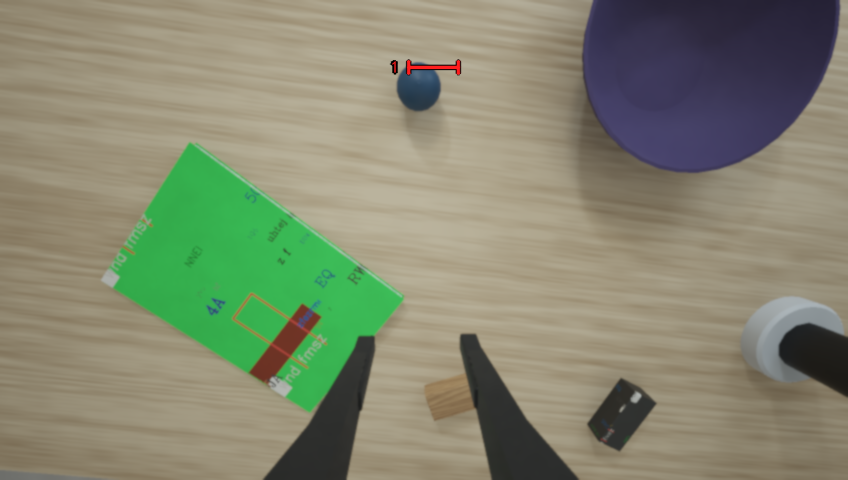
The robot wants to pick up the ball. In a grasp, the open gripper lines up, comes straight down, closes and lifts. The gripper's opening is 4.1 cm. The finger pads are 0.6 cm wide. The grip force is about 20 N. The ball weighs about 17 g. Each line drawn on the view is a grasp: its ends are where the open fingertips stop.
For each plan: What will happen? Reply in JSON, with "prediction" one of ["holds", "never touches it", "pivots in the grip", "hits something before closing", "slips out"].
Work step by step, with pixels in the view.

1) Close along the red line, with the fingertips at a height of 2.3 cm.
Open fingertips: [408, 67] and [458, 67]
Way in: a finger hits the ball at [407, 69].
Answer: {"prediction": "hits something before closing"}
